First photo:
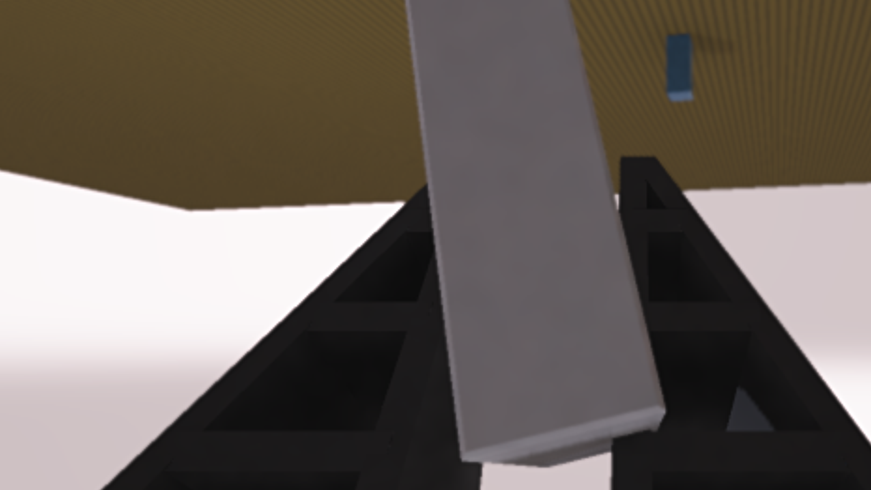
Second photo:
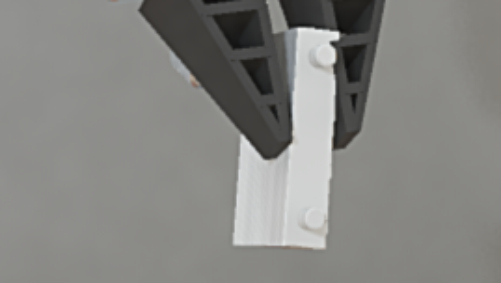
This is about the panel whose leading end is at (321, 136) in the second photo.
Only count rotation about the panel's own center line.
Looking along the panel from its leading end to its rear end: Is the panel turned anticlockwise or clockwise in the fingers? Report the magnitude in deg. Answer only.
Clockwise, 13 degrees
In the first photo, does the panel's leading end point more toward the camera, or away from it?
Away
